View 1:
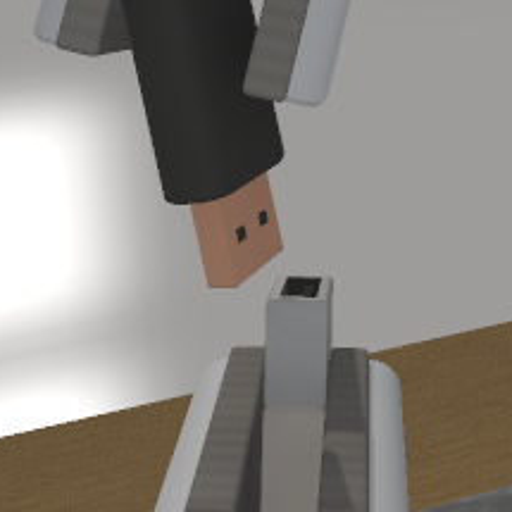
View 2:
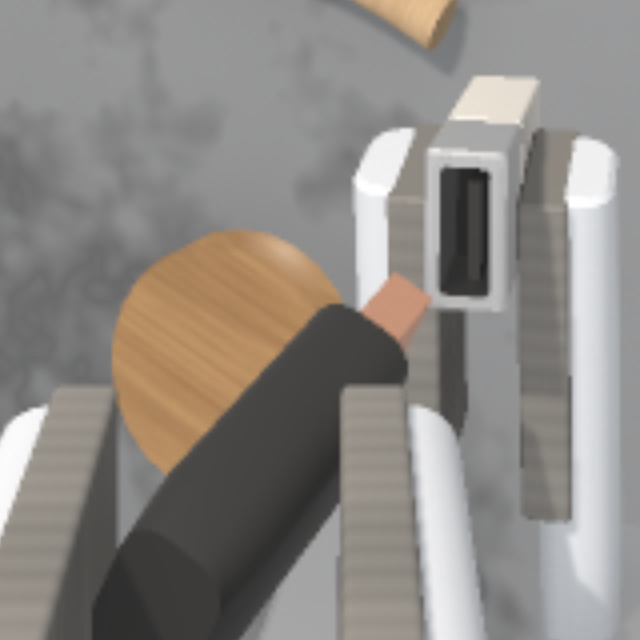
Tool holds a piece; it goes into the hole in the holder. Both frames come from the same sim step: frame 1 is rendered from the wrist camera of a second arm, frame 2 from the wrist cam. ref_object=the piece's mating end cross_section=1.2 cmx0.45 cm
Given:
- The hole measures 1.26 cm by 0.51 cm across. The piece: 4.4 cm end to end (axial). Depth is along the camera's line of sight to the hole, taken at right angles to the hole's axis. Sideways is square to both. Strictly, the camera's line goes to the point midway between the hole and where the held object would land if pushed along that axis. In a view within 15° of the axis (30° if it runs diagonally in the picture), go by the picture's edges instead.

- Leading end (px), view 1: (247, 268)
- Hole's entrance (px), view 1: (301, 286)
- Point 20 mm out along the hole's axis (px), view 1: (305, 140)
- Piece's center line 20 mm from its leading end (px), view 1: (214, 120)
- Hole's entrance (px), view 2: (464, 232)
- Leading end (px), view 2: (390, 330)
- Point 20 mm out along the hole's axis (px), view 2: (432, 302)
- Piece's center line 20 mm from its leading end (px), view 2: (296, 445)
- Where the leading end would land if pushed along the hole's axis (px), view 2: (398, 316)
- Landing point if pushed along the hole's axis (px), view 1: (246, 300)
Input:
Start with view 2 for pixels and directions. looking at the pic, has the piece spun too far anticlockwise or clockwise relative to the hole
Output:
clockwise
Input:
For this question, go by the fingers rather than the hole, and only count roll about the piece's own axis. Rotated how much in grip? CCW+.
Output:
-24°
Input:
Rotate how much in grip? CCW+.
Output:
+24°
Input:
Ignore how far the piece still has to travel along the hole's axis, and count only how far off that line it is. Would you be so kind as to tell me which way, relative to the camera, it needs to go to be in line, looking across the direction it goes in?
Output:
Toward the camera
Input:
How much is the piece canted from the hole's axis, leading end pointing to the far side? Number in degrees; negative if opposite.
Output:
-14
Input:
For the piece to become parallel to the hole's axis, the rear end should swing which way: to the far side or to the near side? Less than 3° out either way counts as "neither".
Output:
Near side
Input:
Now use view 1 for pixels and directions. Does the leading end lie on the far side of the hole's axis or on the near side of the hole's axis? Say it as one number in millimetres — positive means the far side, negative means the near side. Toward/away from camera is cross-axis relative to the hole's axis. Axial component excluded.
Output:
-8.1
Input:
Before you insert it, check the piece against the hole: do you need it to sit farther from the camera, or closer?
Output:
Farther
